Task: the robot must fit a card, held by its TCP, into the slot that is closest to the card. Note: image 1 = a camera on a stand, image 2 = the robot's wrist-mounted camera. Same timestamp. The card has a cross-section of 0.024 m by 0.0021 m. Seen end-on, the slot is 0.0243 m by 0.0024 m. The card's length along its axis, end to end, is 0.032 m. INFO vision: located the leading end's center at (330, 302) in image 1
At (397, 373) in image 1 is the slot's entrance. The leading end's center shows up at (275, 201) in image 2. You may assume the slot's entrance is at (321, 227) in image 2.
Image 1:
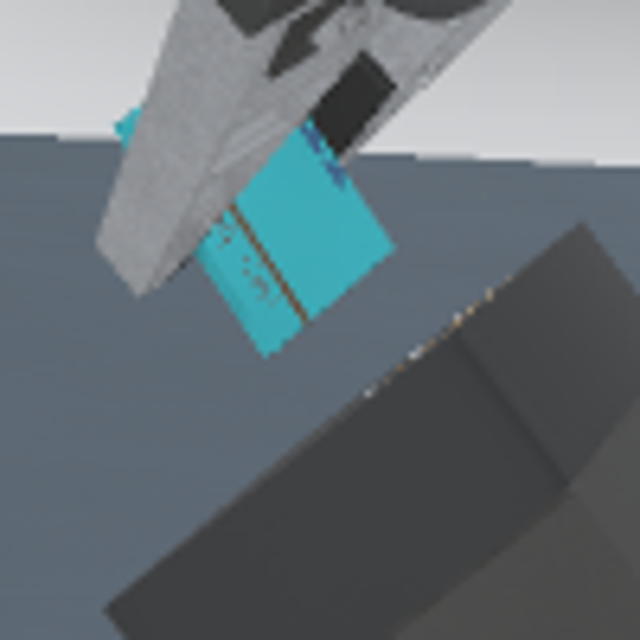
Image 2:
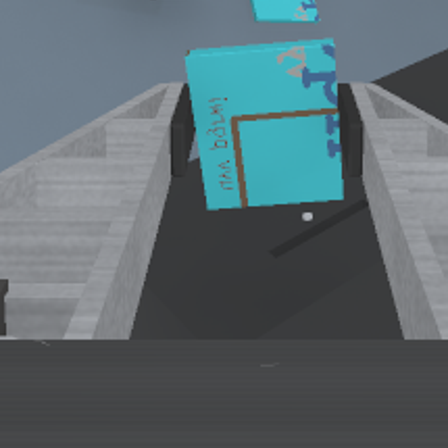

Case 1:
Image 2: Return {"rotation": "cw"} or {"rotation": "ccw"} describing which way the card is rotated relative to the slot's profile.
{"rotation": "cw"}

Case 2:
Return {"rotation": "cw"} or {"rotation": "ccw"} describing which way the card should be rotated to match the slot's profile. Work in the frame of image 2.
{"rotation": "ccw"}

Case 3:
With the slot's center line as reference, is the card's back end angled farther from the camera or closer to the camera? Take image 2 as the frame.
Closer

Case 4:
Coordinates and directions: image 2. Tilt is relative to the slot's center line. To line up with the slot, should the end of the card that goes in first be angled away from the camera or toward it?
toward

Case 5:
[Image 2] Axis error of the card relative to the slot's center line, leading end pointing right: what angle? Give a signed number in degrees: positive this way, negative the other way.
2.4

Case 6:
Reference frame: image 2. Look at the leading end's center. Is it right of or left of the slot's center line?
Left

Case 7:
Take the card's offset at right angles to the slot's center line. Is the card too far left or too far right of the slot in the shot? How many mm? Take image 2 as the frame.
Left, 8.3 mm

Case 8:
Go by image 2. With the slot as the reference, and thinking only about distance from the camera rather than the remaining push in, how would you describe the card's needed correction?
Further from the camera
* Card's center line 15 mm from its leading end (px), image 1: (260, 195)
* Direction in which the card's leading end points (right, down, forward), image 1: [0.55, 0.84, 0.00]
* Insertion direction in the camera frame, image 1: [0.61, 0.78, -0.12]
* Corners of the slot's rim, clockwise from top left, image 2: (267, 251), (362, 199), (371, 204), (276, 258)
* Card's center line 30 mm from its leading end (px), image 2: (260, 57)
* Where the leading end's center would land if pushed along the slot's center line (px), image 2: (277, 255)
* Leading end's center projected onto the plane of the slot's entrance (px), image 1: (388, 381)
